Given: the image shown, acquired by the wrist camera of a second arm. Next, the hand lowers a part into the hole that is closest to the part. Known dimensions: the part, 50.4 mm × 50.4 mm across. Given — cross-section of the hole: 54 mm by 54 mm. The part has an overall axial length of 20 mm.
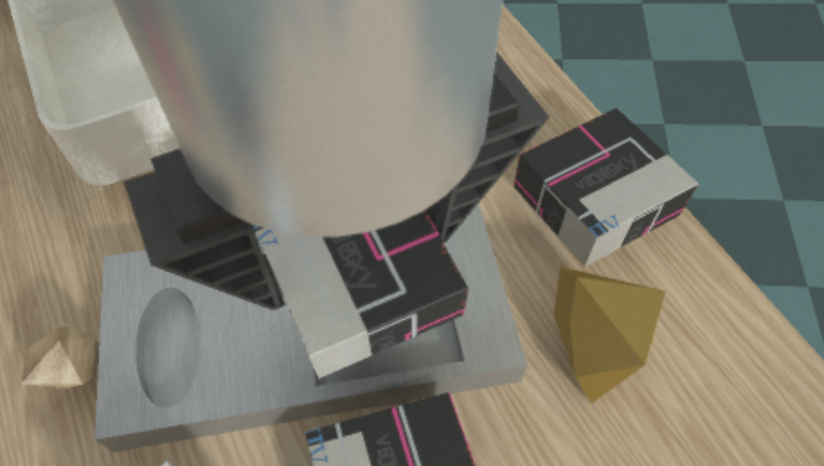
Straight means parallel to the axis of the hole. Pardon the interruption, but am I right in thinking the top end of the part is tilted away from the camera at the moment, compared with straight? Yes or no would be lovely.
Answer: No
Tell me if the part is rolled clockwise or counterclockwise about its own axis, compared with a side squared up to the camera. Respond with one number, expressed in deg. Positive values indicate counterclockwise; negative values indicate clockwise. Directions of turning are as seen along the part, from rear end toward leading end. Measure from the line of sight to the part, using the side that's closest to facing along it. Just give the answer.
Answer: 15
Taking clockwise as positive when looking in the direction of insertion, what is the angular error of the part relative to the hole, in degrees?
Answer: -14°
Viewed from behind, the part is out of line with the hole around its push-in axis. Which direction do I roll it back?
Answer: Clockwise
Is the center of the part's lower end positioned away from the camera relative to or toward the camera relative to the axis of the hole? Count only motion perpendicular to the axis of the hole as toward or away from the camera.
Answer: Toward
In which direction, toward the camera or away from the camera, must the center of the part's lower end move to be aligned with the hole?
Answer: Away
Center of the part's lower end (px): [360, 282]
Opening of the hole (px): [378, 309]
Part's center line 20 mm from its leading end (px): [355, 252]
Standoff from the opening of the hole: 27.9 mm
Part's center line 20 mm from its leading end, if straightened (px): [355, 245]
